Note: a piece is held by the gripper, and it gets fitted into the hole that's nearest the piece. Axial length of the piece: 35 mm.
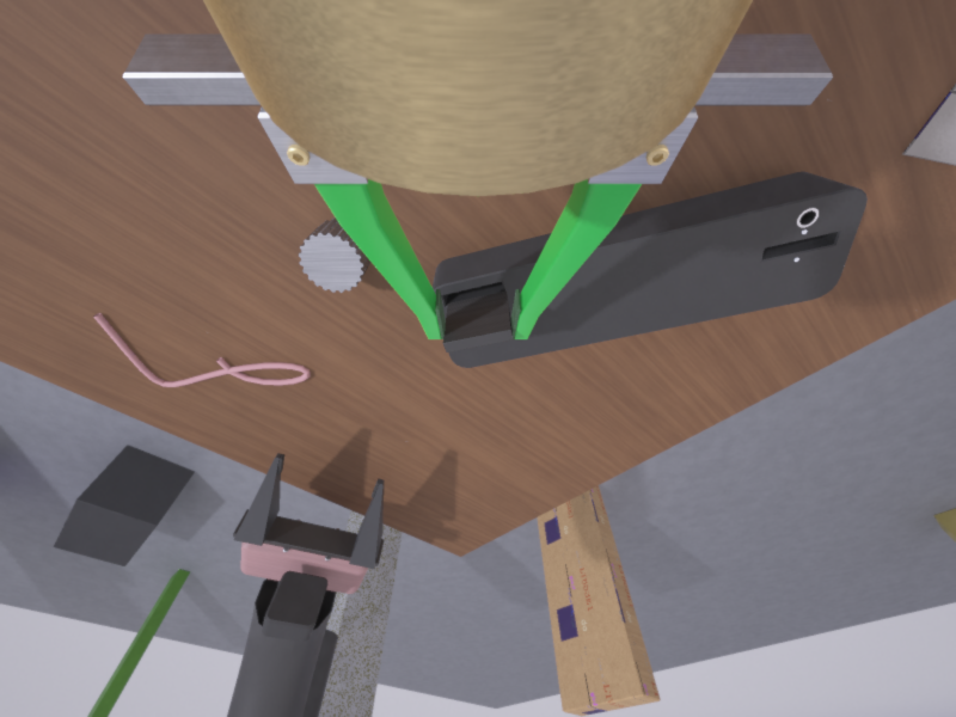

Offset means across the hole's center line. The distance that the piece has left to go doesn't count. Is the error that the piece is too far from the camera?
Yes

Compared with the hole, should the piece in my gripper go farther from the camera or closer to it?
It should go closer to the camera.

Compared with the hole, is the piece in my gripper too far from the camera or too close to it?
It's too far from the camera.

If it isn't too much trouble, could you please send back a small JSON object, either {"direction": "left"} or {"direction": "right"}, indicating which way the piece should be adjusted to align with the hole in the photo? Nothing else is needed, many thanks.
{"direction": "left"}

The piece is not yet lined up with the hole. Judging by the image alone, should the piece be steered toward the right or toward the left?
Toward the left

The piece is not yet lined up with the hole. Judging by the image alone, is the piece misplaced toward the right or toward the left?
Toward the right

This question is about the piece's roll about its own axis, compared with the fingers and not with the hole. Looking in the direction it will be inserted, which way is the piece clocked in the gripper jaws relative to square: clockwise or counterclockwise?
Counterclockwise
